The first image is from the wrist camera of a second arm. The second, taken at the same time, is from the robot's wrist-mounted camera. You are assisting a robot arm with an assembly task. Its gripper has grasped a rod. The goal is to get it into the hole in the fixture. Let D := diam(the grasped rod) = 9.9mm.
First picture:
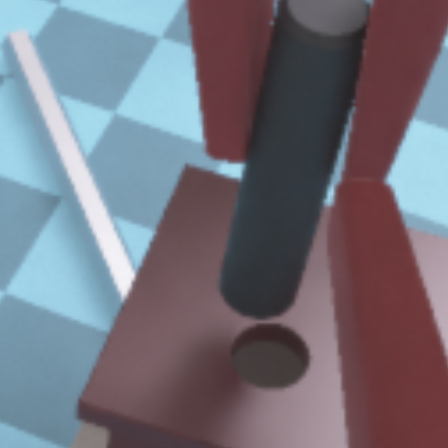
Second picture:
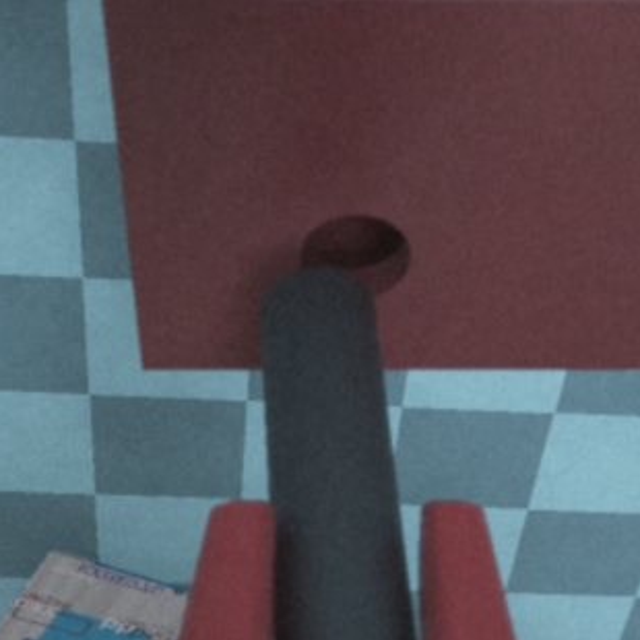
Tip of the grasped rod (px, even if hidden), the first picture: [257, 290]
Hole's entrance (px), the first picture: [270, 355]
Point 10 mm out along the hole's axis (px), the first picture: [279, 311]
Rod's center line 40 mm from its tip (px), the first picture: [313, 66]
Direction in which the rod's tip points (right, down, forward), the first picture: [-0.07, 0.69, 0.72]
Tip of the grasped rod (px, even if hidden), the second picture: [316, 302]
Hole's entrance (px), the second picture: [355, 258]
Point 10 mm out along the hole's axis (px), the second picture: [358, 334]
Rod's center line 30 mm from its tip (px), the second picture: [341, 587]
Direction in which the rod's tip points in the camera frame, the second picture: [-0.07, -0.73, 0.68]
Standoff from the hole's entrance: 9 mm
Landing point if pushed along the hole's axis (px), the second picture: [315, 234]
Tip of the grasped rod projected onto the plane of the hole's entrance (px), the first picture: [250, 330]

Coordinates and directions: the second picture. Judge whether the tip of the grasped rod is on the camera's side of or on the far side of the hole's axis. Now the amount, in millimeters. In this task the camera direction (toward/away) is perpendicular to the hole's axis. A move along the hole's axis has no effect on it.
Camera's side, 3 mm

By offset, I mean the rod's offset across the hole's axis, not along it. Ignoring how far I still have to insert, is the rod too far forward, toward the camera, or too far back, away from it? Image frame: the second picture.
It's too far forward.

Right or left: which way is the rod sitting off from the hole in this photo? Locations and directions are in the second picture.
left

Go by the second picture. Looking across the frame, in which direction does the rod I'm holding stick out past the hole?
To the left.

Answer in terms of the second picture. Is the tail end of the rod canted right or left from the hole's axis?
Right
